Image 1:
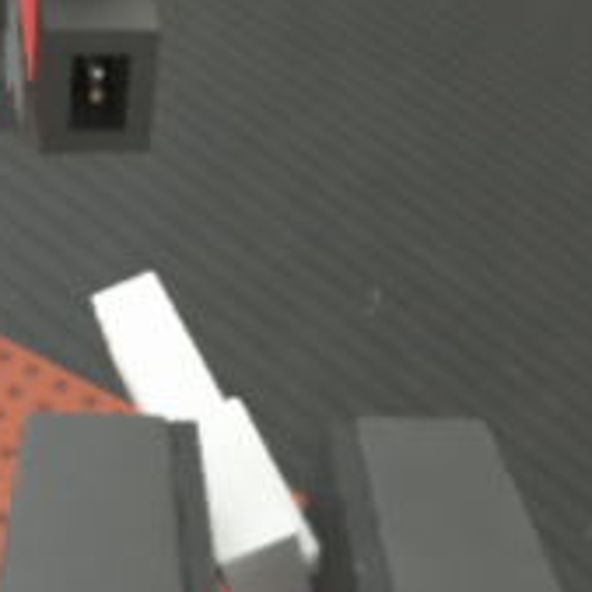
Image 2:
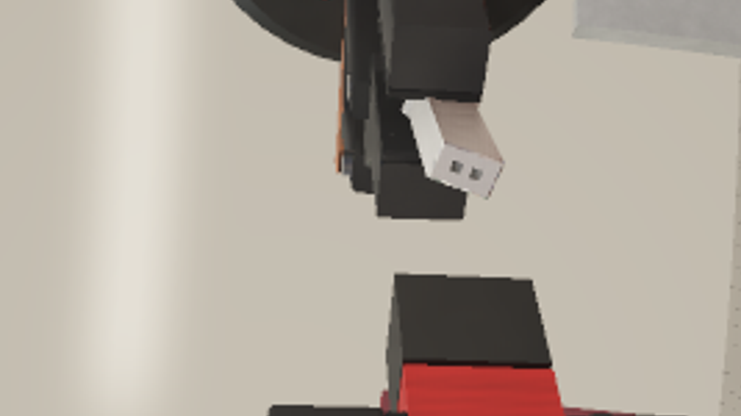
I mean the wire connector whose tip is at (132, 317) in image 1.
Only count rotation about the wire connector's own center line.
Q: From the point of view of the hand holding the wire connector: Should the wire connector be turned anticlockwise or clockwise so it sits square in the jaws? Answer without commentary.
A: Clockwise

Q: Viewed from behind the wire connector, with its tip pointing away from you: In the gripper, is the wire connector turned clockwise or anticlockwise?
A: Anticlockwise

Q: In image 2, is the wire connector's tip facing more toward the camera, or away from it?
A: Toward

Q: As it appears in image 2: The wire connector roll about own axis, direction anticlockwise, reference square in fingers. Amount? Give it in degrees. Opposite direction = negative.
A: -18
